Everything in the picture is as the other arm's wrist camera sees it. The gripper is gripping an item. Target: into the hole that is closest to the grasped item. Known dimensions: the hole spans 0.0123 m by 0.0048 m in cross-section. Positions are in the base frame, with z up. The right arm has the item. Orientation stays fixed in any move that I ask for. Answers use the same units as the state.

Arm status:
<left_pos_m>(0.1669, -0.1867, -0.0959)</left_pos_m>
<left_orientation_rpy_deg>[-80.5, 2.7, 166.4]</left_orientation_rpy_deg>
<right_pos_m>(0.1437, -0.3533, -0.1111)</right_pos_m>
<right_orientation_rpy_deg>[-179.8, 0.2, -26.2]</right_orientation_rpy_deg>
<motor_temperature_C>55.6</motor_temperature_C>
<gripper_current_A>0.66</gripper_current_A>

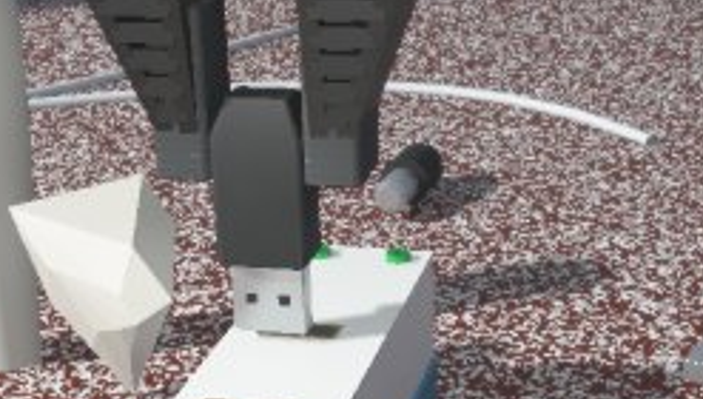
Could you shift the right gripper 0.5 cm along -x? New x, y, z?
(0.1387, -0.3533, -0.1111)
